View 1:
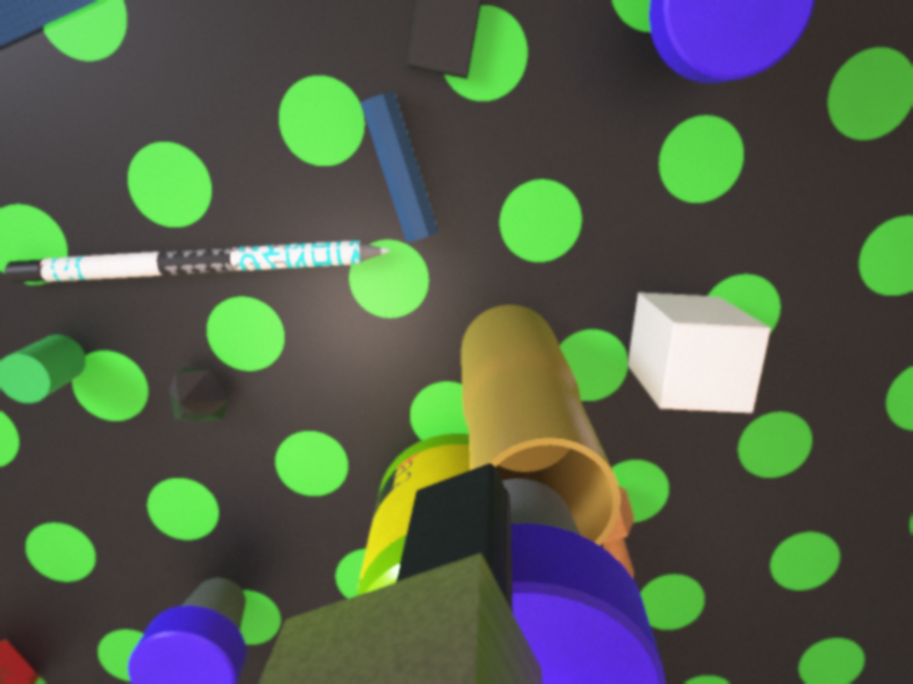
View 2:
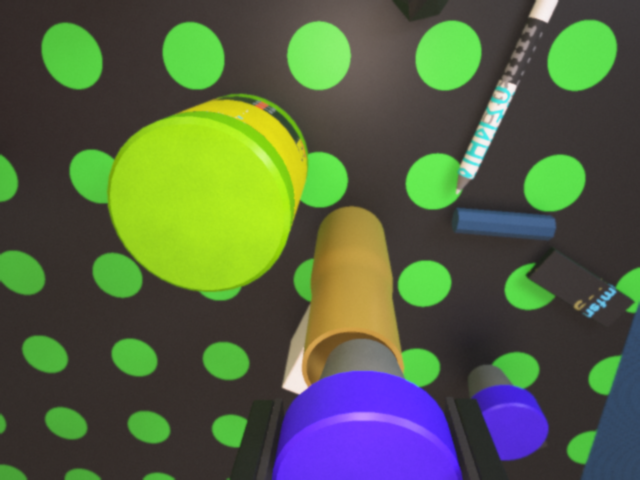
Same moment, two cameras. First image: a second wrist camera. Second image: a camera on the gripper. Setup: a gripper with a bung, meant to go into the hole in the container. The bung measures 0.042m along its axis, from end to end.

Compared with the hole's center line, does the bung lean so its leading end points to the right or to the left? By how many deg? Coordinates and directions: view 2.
0°

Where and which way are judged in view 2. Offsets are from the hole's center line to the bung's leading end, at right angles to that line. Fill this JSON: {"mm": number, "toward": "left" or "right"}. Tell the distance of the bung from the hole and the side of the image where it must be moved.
{"mm": 2.8, "toward": "left"}

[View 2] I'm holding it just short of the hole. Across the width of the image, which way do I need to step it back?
To the left.

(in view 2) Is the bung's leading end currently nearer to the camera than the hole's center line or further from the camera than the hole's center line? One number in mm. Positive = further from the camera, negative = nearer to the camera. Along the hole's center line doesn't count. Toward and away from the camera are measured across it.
-6.0

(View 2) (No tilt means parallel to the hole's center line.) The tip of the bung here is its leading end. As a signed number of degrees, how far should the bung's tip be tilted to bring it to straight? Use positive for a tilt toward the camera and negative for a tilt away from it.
+4°

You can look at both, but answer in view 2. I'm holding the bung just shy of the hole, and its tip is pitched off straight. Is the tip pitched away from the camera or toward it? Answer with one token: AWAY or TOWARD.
AWAY
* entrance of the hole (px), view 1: (545, 505)
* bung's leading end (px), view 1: (518, 524)
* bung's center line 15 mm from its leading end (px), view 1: (520, 574)
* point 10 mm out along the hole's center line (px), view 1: (552, 532)
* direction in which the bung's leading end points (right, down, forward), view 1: [0.07, -0.33, 0.94]
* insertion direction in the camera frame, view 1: [0.00, -0.30, 0.95]
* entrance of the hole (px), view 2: (352, 370)
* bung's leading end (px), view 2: (361, 370)
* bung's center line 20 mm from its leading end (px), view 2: (363, 419)
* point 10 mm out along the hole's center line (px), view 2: (352, 392)
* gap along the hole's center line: 7.5 mm
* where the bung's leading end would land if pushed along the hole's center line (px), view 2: (360, 354)
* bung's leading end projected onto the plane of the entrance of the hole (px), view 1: (515, 504)
